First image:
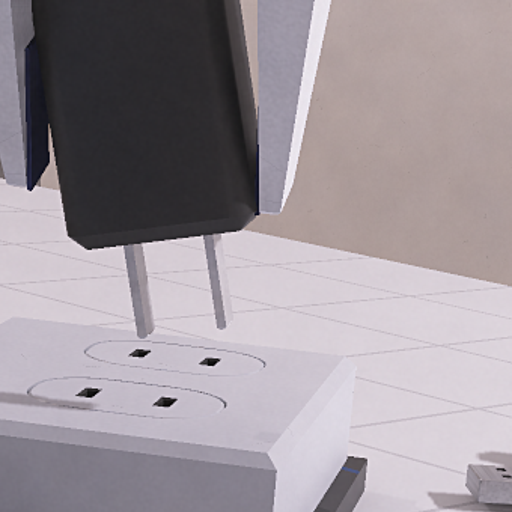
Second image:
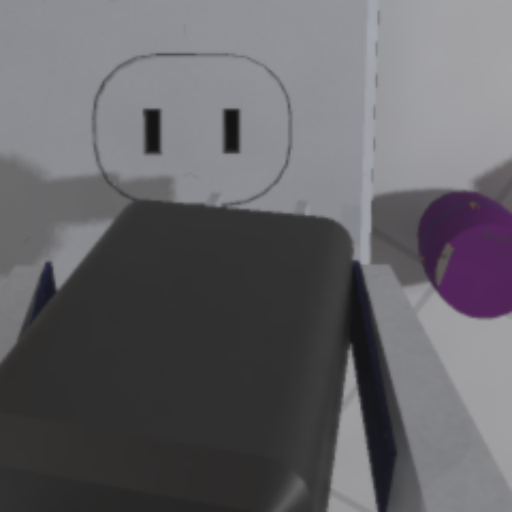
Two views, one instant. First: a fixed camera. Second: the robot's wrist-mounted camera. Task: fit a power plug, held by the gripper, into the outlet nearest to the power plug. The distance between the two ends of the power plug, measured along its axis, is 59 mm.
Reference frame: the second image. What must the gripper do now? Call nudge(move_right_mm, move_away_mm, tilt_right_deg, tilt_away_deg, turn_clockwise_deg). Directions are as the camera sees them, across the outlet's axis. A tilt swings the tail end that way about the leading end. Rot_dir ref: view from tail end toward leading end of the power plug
nudge(-10.4, -8.3, 13, -2, 0)
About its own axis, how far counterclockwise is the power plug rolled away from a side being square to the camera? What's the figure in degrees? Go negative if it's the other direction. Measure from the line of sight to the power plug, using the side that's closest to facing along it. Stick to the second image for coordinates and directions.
21
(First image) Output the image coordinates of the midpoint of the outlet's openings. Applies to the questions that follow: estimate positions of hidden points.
(126, 397)
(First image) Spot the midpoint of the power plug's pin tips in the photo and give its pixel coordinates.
(186, 330)
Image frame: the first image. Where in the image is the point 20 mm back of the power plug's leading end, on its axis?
(166, 204)
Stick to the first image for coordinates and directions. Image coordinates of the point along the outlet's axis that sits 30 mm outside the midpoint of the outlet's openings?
(141, 213)
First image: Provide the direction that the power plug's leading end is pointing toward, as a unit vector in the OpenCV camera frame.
[0.15, 0.97, 0.21]
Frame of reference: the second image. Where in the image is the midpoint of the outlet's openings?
(192, 131)
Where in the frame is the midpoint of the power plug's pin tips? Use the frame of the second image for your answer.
(259, 215)
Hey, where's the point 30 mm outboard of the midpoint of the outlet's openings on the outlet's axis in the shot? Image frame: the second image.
(182, 209)
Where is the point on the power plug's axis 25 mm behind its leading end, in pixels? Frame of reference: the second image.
(219, 311)
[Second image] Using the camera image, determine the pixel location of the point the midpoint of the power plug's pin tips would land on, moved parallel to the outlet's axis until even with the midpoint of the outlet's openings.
(256, 180)
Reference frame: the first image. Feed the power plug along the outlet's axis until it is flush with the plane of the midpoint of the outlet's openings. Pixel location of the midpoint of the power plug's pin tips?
(178, 415)
